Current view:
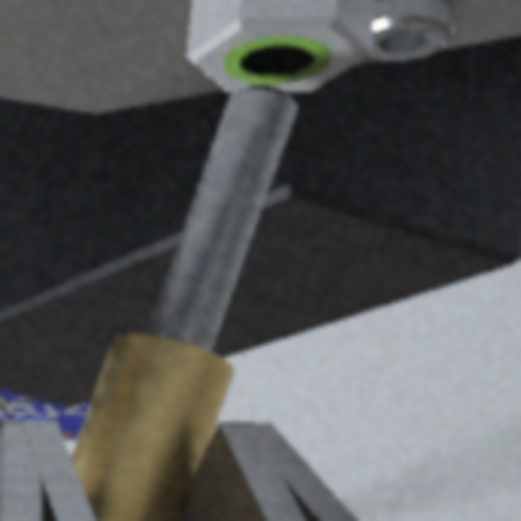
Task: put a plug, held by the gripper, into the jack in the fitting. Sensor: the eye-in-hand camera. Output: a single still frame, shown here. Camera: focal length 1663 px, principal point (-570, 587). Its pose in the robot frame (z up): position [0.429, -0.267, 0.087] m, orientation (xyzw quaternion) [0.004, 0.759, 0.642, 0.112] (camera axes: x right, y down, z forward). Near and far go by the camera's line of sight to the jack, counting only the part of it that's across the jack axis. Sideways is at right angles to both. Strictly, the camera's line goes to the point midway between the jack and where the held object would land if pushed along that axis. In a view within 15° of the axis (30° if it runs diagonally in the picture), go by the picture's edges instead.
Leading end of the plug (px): (266, 94)
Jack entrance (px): (276, 60)
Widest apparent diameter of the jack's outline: 77 px
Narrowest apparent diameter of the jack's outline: 33 px
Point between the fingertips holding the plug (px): (107, 491)
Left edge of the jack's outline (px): (238, 62)
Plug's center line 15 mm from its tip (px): (188, 313)
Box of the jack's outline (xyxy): [238, 43, 315, 77]
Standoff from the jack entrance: 2.0 mm
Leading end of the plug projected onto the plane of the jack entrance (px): (269, 66)

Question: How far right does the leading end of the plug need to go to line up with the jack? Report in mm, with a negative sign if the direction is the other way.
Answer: 0.4

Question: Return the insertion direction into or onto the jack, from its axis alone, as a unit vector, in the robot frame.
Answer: [0.00, 0.00, -1.00]

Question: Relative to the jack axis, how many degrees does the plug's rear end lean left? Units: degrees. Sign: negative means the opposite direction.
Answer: 13

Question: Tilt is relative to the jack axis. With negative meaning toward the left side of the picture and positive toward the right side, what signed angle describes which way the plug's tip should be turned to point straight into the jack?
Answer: -13°

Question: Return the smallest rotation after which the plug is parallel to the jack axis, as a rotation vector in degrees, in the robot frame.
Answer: [6, -12, 0]

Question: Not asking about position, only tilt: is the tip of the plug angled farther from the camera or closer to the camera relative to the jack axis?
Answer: Closer
